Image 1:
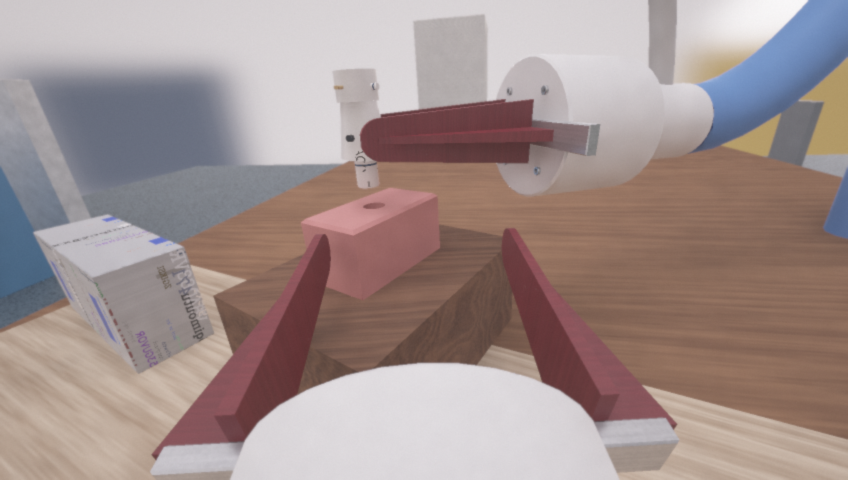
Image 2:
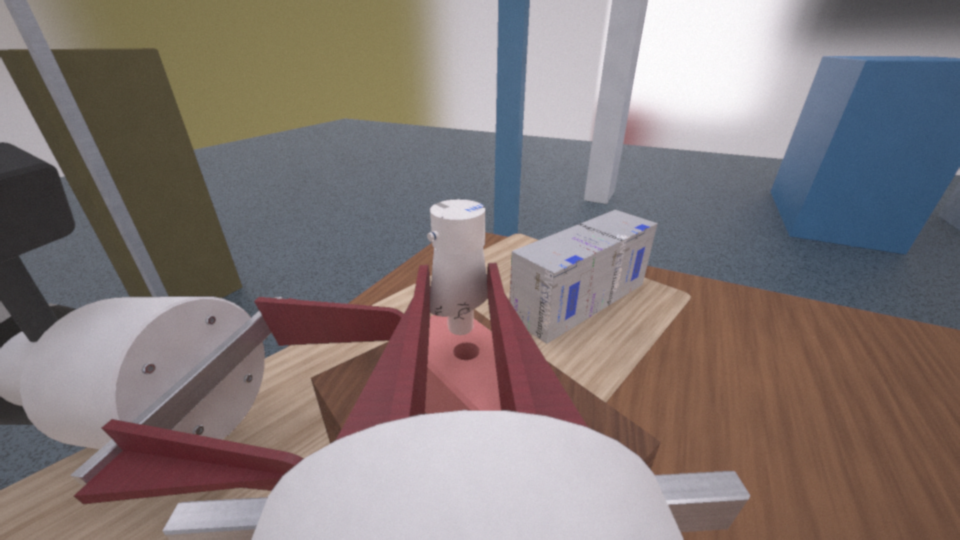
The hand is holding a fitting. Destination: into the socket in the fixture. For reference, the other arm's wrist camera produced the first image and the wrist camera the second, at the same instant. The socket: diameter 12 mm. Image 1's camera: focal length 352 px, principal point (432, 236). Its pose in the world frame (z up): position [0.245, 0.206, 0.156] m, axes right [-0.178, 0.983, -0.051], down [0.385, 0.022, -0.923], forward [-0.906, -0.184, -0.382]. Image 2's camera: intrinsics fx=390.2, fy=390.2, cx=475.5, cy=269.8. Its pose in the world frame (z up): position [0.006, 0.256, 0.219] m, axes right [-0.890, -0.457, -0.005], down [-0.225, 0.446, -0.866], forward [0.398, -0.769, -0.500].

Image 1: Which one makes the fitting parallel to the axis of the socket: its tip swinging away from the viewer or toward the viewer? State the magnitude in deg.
Away, 0.2°
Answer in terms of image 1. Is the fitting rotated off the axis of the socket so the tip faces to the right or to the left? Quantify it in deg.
Right, 0.2°
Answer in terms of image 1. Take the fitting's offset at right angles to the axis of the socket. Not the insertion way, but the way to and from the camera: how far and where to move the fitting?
2.5 mm farther from the camera
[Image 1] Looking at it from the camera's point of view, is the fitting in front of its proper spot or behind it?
front
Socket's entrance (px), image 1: (374, 205)
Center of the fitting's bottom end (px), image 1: (368, 185)
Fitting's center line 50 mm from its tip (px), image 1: (355, 81)
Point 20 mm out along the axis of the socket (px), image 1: (369, 169)
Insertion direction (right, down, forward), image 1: [0.05, 0.92, 0.38]
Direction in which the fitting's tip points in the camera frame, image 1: [0.05, 0.92, 0.38]
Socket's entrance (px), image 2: (466, 351)
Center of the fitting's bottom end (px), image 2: (460, 327)
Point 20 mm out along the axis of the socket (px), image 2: (465, 314)
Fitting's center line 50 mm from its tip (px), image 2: (458, 220)
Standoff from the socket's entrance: 11.9 mm
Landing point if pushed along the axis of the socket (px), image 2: (461, 348)
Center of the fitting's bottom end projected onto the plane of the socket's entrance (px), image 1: (371, 207)
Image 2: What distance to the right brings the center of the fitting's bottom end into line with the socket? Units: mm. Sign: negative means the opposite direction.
2.2
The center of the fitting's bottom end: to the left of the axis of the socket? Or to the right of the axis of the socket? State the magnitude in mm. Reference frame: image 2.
Left, 2.2 mm
